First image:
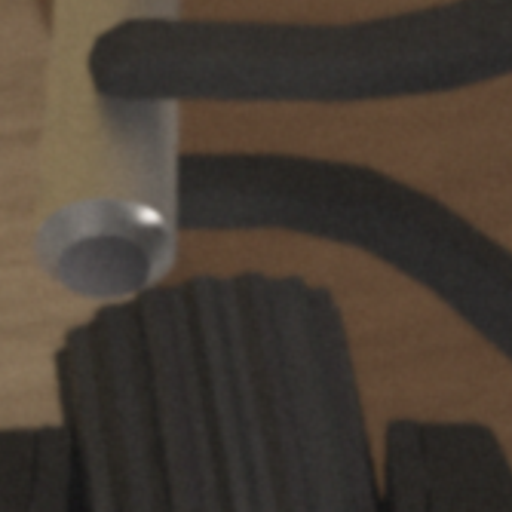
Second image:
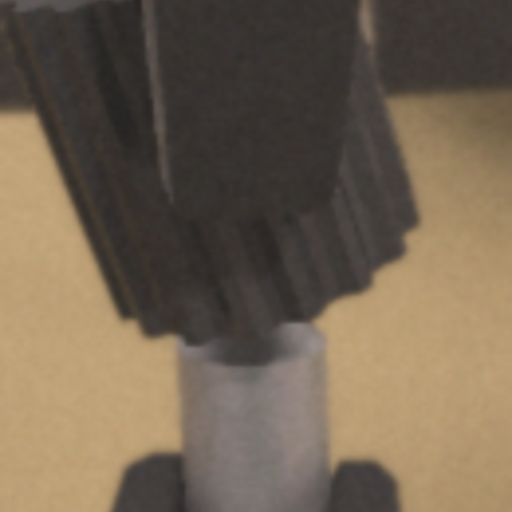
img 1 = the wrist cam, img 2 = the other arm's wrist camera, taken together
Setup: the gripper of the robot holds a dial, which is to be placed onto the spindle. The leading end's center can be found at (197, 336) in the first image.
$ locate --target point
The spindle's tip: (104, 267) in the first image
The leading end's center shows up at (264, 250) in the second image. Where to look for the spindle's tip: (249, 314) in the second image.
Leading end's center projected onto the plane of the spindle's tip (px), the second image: (268, 347)
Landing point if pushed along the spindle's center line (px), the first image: (197, 265)
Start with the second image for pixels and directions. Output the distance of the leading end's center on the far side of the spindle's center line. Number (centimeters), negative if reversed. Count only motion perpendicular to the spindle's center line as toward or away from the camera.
-0.57
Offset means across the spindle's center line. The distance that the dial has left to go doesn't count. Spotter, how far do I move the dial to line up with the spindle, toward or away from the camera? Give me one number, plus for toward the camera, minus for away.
-5.7 mm
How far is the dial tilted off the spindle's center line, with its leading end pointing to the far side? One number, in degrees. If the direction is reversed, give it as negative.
13
